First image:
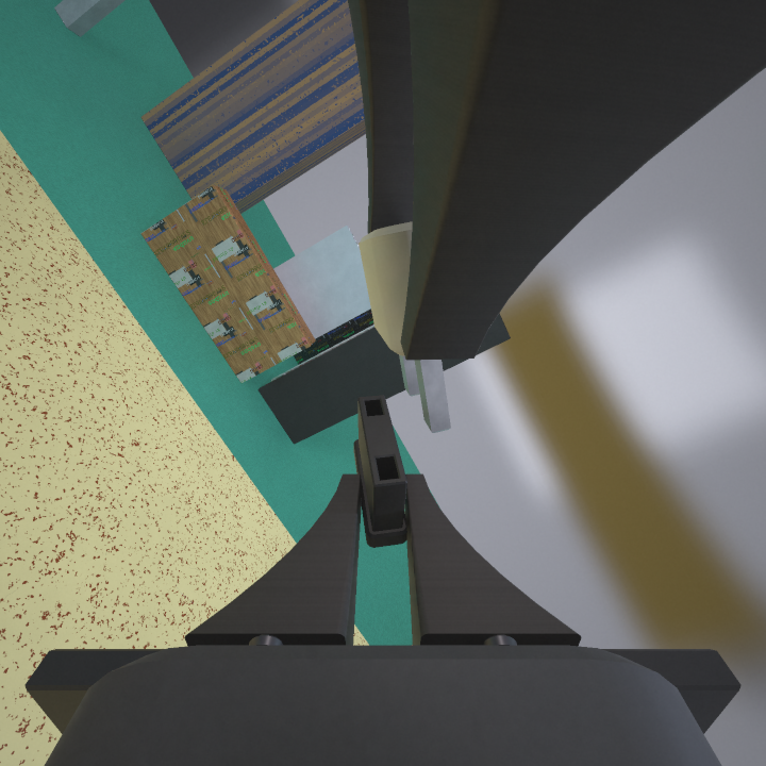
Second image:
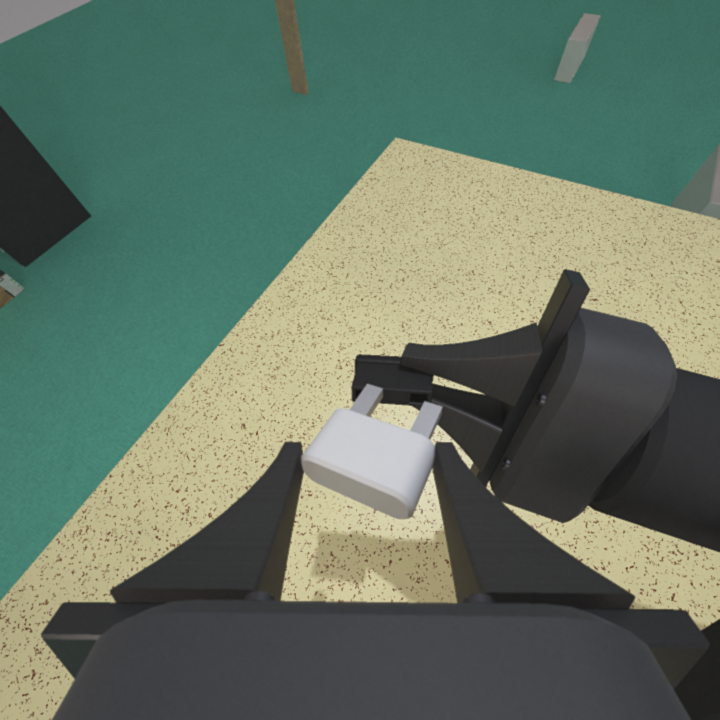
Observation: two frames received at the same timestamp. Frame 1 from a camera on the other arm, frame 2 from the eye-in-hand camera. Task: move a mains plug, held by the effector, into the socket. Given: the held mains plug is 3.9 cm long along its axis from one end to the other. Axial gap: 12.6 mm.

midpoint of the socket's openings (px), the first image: (379, 434)
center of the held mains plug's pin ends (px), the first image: (424, 406)
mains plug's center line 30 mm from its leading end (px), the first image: (403, 276)
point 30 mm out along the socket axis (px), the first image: (383, 333)
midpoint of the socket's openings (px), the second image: (391, 397)
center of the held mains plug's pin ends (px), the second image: (403, 397)
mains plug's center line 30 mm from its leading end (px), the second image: (366, 463)
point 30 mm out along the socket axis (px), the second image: (385, 451)
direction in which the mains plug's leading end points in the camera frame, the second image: [0.45, -0.59, 0.66]
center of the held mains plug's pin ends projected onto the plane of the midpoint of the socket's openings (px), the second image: (404, 378)
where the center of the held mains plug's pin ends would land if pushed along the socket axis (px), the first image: (420, 444)
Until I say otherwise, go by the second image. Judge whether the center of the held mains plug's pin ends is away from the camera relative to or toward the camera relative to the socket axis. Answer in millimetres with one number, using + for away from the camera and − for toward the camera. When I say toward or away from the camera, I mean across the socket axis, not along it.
-9.7
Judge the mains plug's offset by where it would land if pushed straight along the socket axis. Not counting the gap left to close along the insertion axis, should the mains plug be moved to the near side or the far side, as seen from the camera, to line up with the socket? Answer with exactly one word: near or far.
far
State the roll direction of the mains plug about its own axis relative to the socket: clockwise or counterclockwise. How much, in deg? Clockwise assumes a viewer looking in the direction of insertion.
0 deg
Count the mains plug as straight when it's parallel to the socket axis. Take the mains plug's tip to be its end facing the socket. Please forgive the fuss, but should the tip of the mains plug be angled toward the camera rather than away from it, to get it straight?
No
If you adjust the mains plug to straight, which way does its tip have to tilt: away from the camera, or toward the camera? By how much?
Away from the camera, 10 degrees
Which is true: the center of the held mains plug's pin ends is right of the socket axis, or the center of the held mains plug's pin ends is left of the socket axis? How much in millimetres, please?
right, 4.8 mm
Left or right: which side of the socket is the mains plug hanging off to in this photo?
right
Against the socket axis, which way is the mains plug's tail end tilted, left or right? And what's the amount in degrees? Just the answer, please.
left, 19 deg
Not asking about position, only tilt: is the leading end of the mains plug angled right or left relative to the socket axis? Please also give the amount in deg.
right, 19 deg
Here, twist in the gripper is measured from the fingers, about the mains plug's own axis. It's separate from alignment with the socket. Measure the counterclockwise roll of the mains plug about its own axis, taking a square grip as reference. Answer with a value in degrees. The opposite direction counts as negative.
3
